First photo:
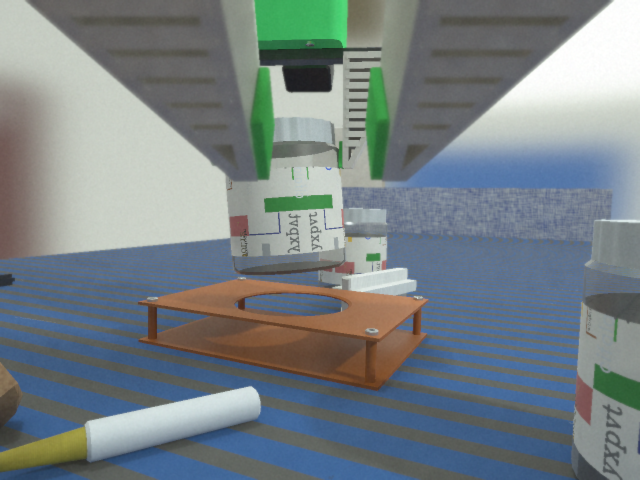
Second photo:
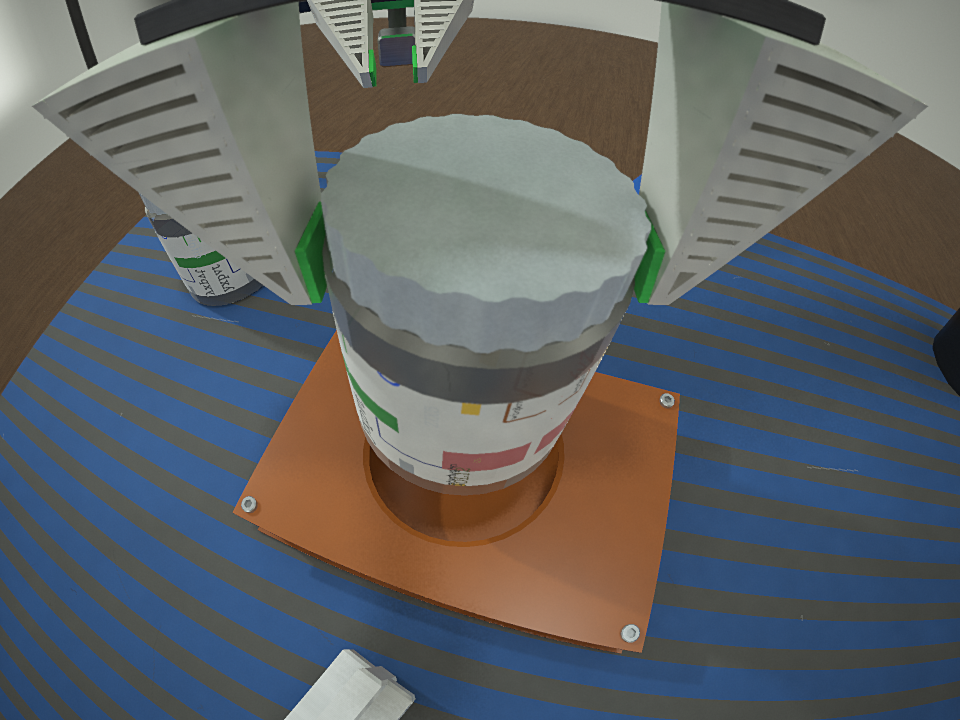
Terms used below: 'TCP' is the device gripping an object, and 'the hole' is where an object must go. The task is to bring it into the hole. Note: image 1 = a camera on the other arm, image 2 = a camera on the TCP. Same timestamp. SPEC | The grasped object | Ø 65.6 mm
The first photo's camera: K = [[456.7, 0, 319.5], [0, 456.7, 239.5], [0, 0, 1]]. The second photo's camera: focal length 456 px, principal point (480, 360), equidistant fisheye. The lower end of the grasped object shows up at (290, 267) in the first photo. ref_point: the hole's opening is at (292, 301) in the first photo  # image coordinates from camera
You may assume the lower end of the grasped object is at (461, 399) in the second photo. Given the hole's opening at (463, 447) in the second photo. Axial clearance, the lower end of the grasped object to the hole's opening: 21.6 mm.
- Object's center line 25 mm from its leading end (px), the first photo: (287, 224)
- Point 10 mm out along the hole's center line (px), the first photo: (292, 285)
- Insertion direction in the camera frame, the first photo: [-0.02, 1.00, 0.08]
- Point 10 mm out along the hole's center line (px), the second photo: (462, 434)
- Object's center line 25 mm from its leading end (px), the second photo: (467, 352)
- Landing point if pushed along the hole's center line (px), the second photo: (463, 430)
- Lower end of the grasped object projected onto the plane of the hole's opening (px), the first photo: (289, 304)
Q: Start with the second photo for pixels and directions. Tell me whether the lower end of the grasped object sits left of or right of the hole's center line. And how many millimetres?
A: 1 mm right
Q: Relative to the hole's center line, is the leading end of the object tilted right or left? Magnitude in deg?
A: 6° left
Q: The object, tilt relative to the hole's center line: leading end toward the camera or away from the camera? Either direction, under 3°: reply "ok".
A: ok
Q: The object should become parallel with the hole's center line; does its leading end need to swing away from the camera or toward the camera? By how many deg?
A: 1° toward
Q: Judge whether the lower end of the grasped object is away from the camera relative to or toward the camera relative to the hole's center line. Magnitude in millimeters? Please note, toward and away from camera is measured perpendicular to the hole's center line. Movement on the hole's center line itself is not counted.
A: 7 mm away
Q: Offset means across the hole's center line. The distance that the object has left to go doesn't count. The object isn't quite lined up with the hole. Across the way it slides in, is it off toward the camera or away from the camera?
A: away
